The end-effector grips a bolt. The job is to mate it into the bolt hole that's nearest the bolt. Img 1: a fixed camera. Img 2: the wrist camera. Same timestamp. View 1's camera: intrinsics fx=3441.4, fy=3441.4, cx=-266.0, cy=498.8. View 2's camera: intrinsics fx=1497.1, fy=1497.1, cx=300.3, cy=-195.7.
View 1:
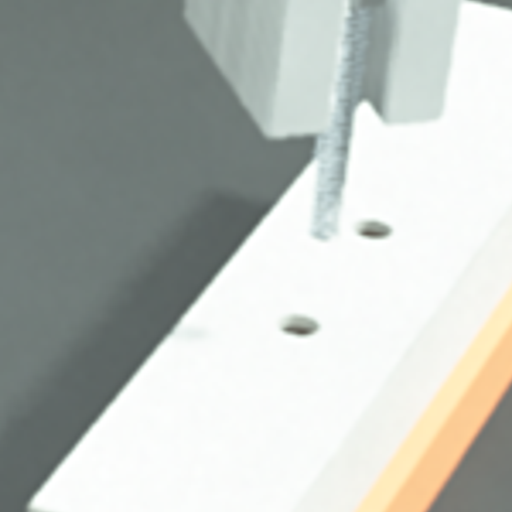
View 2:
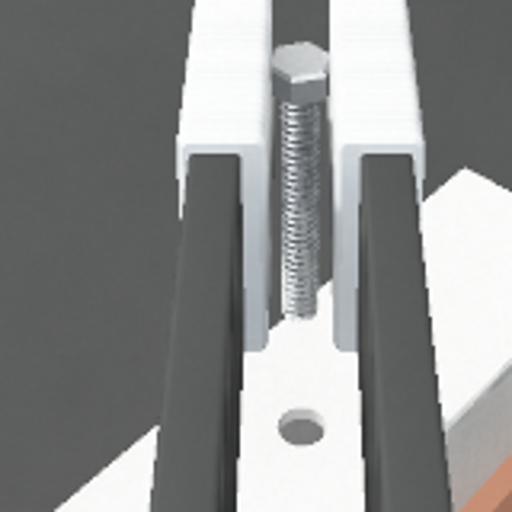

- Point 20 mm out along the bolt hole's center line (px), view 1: [317, 173]
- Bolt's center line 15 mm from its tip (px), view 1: [339, 116]
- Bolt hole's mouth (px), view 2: [301, 426]
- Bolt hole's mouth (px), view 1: [298, 325]
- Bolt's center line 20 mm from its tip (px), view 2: [300, 162]
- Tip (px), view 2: [299, 310]
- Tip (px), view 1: [323, 234]
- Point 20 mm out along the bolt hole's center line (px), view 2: [302, 287]
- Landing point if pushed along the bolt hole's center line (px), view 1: [310, 338]

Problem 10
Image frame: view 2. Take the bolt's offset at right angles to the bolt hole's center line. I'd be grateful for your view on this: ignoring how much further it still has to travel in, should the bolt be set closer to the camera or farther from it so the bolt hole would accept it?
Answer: closer

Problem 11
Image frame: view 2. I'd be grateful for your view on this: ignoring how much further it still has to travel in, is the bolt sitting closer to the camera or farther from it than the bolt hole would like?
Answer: farther
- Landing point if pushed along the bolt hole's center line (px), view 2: [299, 404]
